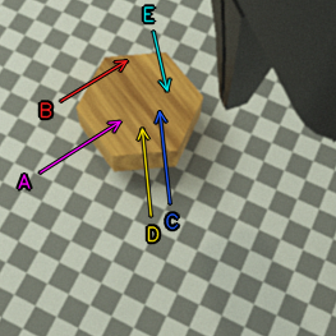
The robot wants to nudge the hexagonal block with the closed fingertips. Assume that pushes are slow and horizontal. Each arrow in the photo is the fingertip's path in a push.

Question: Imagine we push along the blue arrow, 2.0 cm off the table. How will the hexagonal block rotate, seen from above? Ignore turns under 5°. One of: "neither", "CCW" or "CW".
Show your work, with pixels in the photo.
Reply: The push goes from [170, 203] to [159, 112].
In the photo, it goes mostly up.
The center of mass is at [140, 111]. Projected to the push's height, it's at [140, 106].
The push's line passes right of the center of mass.
Pushing up, right of the center of mass, turns it counterclockwise.
Answer: CCW
